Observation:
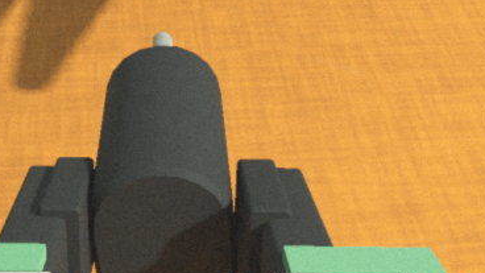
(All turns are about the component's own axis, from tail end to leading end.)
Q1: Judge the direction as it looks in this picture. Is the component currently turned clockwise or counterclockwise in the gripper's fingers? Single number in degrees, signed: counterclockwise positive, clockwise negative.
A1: 6
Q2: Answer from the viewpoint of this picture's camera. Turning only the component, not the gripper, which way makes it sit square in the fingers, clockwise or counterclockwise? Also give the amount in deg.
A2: 6° clockwise
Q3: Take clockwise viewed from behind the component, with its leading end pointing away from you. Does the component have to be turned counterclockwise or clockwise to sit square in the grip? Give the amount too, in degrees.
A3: 6° clockwise
